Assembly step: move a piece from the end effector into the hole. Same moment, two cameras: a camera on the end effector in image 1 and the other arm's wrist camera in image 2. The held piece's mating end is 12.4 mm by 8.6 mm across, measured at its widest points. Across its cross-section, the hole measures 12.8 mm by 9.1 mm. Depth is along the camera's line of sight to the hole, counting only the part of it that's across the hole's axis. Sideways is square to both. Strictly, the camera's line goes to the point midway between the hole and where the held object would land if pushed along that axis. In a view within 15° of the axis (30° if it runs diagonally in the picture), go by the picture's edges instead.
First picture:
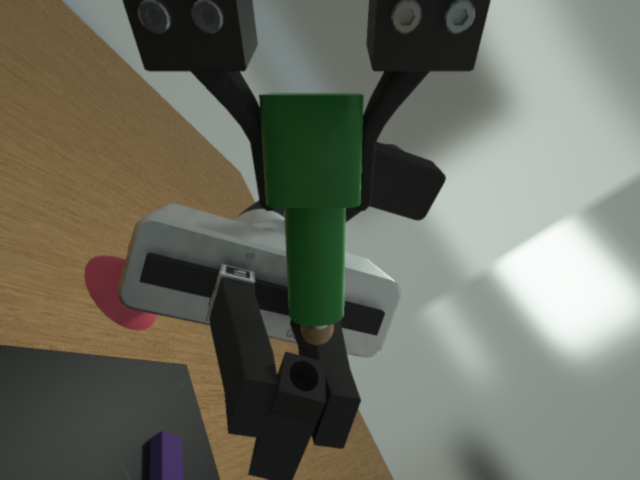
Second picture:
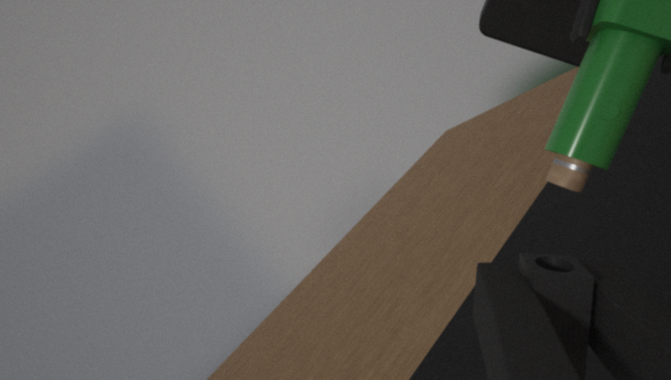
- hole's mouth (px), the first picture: (304, 375)
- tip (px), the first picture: (317, 331)
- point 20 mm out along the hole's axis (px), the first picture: (325, 320)
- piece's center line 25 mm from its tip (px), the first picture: (316, 245)
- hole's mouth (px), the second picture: (554, 264)
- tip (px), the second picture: (562, 186)
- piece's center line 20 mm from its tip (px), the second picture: (595, 112)
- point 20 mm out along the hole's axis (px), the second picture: (560, 186)
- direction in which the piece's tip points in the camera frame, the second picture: [-0.33, 0.93, 0.17]
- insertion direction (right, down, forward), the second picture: [-0.01, 0.99, 0.16]
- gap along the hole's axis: 19.3 mm
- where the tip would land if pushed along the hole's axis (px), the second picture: (557, 258)
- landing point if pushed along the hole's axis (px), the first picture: (296, 385)
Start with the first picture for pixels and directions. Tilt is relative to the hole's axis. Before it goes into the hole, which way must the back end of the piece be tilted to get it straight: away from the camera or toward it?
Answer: The back end must be tilted 5° away from the camera.
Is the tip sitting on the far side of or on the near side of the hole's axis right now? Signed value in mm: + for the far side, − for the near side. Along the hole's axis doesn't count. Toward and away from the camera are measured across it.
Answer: -5.3
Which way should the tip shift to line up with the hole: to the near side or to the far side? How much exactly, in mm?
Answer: 5.3 mm to the far side
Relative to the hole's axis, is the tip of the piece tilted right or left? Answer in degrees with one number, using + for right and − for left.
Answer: 18
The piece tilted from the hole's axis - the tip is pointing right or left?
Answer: right
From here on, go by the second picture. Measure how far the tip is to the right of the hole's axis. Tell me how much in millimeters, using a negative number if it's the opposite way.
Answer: 0.6
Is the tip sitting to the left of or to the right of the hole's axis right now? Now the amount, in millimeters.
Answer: 0.6 mm right
